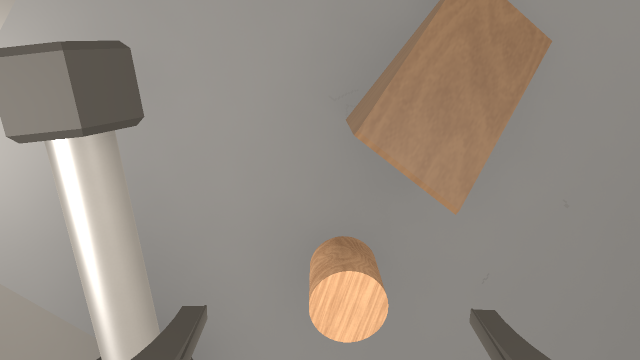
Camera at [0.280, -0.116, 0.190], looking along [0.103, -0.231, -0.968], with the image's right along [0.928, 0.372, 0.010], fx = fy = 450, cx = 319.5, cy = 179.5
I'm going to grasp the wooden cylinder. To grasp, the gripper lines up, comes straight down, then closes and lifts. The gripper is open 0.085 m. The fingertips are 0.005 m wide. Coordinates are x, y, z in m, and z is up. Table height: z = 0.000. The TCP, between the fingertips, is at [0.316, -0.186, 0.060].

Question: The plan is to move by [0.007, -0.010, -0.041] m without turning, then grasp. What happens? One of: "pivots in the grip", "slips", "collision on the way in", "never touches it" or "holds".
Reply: holds

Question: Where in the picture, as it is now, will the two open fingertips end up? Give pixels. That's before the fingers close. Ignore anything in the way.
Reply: [237, 284] and [440, 287]
